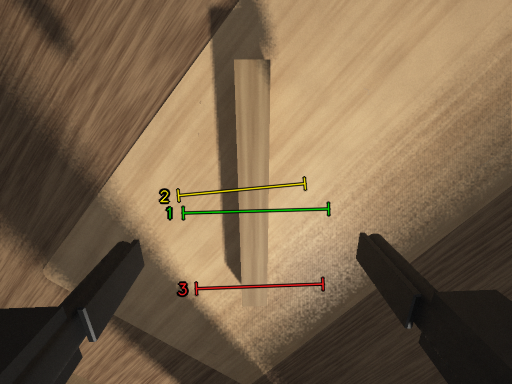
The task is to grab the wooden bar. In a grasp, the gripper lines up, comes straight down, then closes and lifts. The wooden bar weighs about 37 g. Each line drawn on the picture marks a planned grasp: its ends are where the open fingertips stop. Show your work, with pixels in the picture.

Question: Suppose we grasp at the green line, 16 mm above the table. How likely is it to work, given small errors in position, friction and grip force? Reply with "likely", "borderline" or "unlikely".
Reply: Open fingertips: (183, 213) and (328, 208)
Way in: clear.
The fingers overlap it by 4 mm from their tips.
Width at the pads: 18 mm
Once gripped, the pads press on it head-on.
Weight: about 37 g
Center of mass: (253, 200), 5 mm horizontally from the middle of where it's gripped
The pads can hold that.
Answer: likely
